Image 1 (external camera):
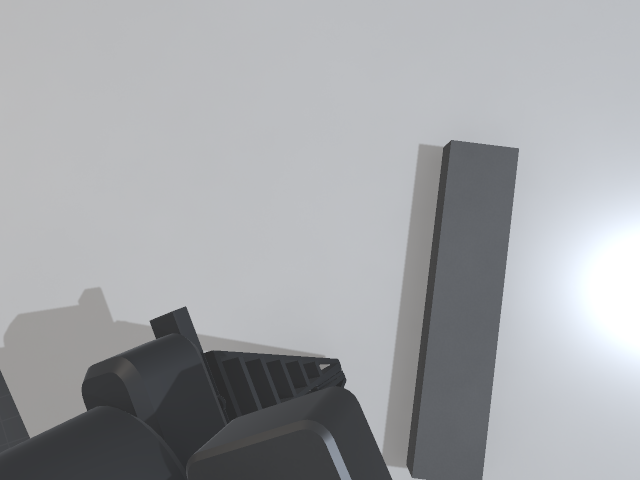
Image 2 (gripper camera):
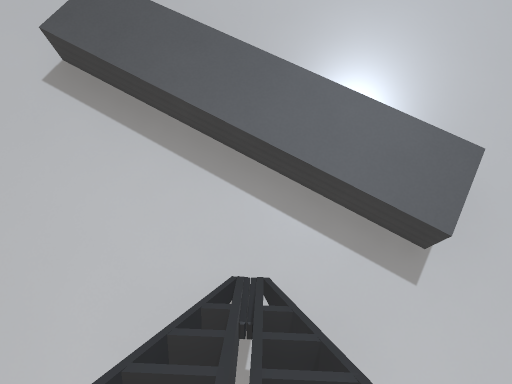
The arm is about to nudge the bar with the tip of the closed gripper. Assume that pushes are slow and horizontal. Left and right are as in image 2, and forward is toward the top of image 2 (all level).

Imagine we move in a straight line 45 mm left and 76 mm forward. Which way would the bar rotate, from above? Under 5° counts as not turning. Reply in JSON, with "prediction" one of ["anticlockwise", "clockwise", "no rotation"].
{"prediction": "clockwise"}
